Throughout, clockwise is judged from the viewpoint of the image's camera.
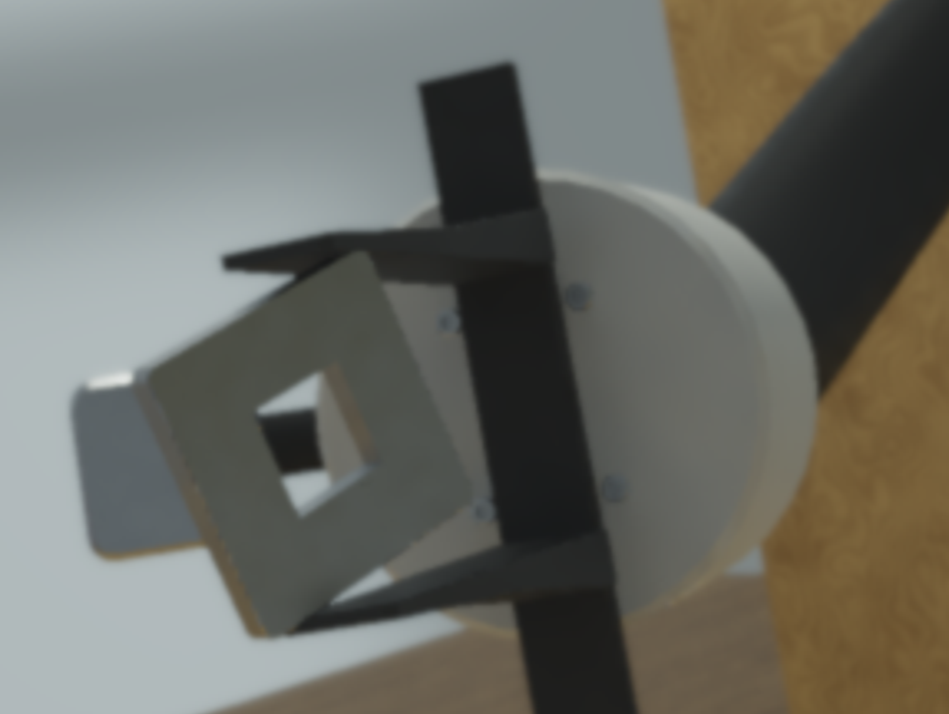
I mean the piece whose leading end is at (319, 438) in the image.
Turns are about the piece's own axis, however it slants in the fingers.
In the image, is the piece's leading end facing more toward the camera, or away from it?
toward

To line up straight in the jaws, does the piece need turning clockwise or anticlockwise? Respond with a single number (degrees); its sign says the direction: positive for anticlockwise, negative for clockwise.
-19

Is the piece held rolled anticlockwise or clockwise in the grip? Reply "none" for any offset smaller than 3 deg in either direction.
anticlockwise
